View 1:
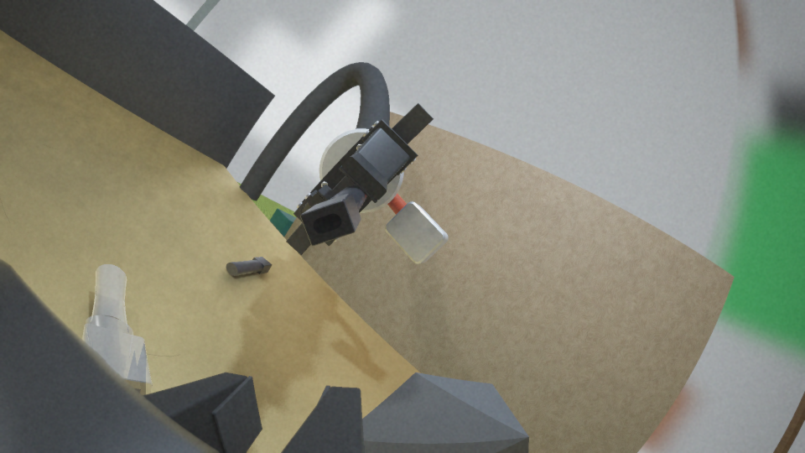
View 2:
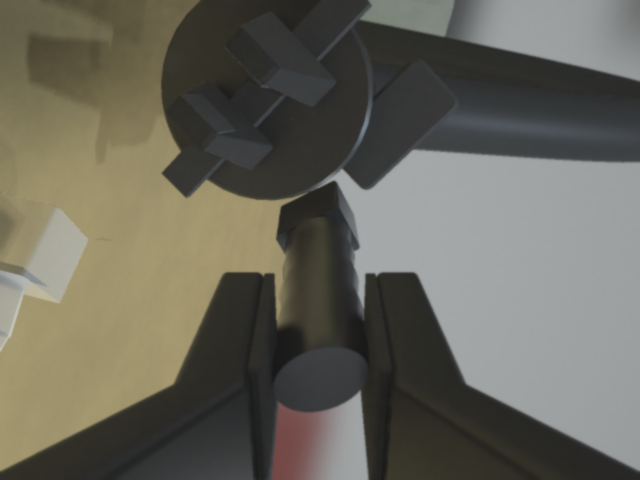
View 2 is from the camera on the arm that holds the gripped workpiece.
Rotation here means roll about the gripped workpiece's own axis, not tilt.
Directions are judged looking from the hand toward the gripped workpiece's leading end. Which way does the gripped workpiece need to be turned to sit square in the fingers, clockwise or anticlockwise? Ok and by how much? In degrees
clockwise, 27°

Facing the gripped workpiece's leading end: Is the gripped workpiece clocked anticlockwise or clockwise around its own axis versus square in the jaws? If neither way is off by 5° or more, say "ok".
clockwise

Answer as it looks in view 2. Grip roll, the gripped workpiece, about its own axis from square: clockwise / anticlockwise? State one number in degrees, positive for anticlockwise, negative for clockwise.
27
